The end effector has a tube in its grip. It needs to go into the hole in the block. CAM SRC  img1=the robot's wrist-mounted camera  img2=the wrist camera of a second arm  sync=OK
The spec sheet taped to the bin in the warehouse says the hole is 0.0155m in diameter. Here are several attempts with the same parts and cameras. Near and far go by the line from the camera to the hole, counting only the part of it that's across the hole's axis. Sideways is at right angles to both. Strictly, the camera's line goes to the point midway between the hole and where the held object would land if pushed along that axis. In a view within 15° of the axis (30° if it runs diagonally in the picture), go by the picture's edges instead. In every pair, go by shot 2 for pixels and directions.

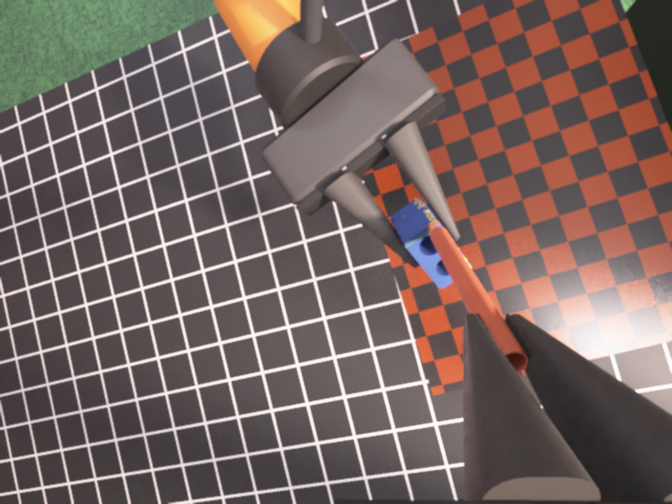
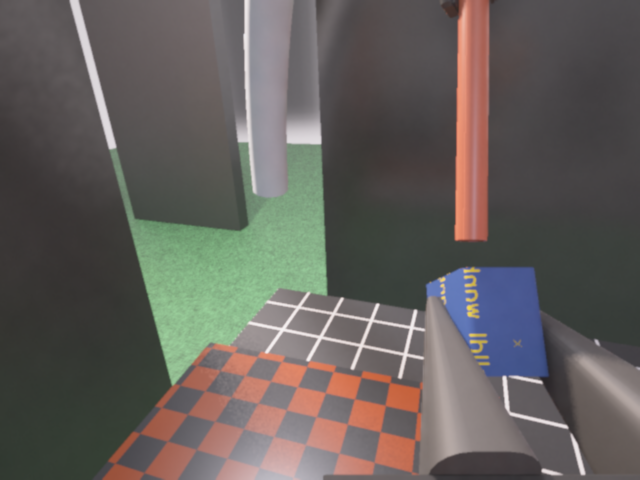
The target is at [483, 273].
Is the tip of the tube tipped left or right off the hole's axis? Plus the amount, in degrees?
Left, 5.9°

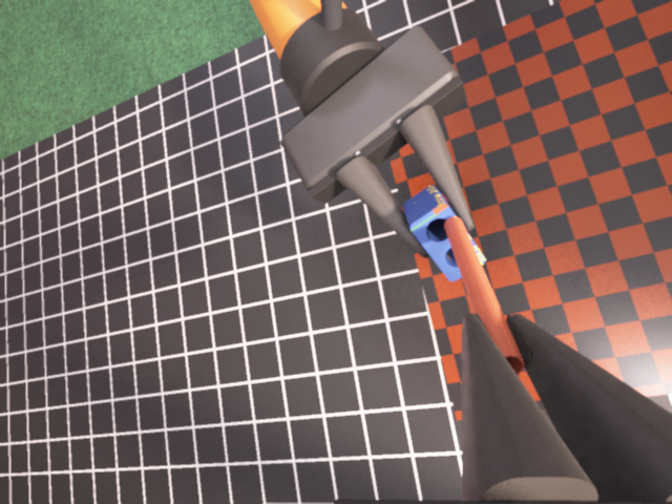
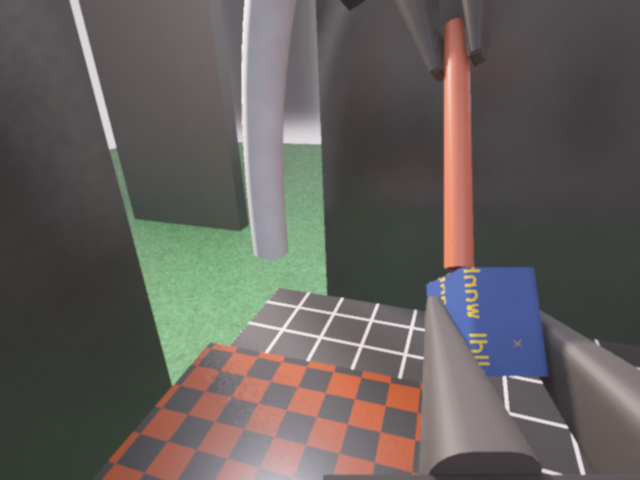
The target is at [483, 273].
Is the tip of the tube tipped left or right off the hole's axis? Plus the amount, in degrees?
Left, 4.0°

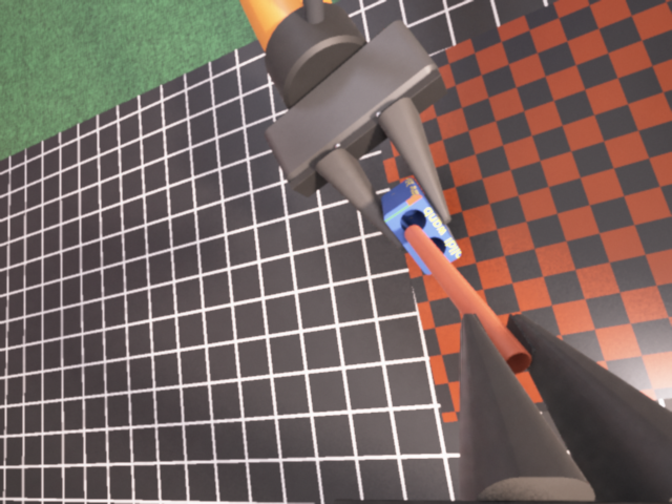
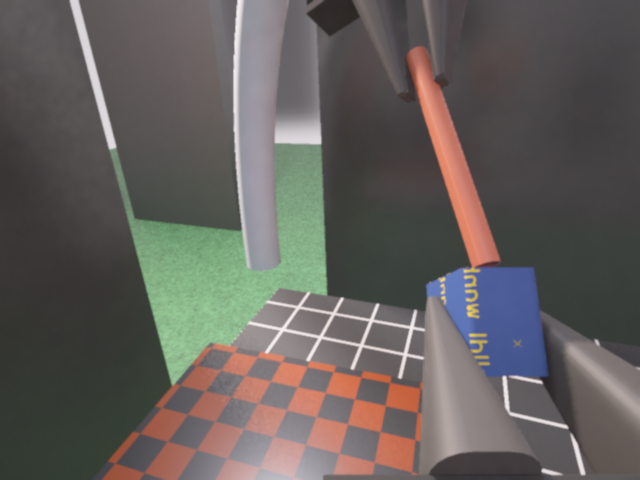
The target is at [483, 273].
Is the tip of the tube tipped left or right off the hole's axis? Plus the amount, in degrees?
Right, 11.2°

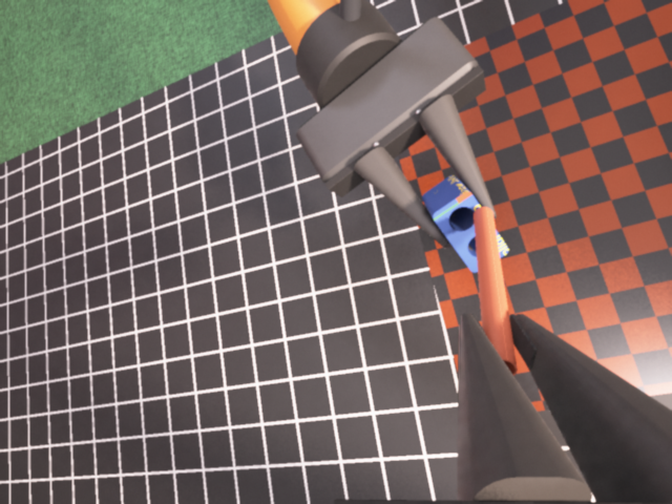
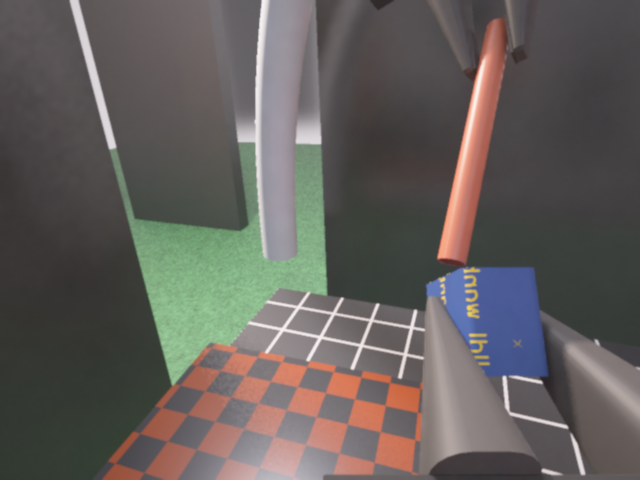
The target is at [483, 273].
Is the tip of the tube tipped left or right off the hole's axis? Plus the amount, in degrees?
Left, 14.8°

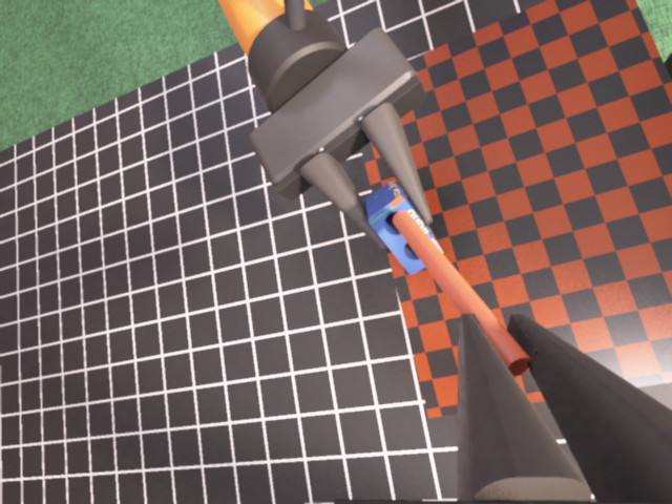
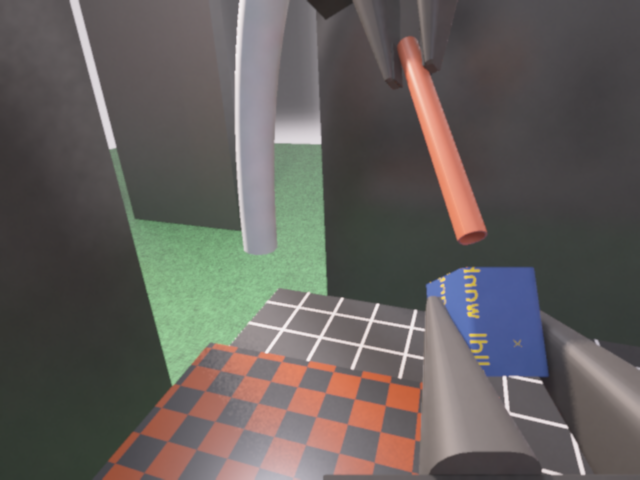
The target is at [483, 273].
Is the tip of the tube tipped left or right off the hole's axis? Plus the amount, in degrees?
Right, 11.3°
